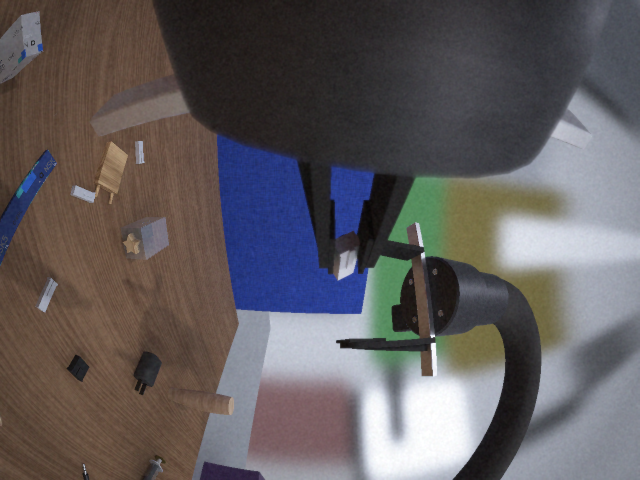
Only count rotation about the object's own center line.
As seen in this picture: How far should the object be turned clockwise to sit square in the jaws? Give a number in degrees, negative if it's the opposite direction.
+29
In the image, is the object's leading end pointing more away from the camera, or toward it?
Away
